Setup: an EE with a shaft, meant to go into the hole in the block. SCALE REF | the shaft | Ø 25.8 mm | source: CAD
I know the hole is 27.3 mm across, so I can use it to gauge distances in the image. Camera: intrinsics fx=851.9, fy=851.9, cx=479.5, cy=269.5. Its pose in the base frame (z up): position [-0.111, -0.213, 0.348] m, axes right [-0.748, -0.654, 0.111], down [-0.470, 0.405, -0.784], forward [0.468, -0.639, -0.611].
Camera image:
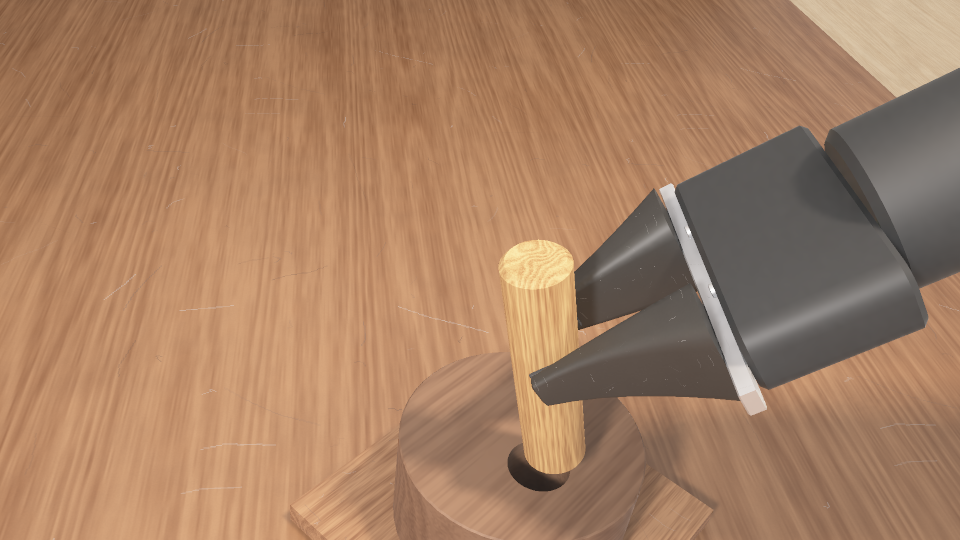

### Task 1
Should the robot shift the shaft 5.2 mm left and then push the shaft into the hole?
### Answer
No. Swing the shaft's back end 12° right and 6° away from the camera, pivoting on its leading end. Then make that move, and push it straight in.
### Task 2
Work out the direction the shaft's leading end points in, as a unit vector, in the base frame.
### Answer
[-0.14, -0.18, -0.97]
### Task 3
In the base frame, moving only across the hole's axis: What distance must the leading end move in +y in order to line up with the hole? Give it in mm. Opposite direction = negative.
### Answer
+2.6
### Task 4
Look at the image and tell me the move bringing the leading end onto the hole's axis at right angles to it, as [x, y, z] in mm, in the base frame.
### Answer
[4.5, 2.6, 0.0]
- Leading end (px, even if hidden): (554, 451)
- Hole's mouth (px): (538, 465)
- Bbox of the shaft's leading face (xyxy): [529, 431, 580, 472]
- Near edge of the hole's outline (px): (532, 490)
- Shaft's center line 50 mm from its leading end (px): (546, 370)
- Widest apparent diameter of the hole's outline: 64 px
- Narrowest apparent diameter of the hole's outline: 49 px
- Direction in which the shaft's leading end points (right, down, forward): [0.12, 0.76, 0.64]
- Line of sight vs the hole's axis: 40°
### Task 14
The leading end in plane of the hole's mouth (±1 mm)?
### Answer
No
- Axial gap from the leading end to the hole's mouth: 10.9 mm
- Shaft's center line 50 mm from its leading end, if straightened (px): (576, 366)
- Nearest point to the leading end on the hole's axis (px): (542, 448)
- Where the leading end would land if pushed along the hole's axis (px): (550, 468)
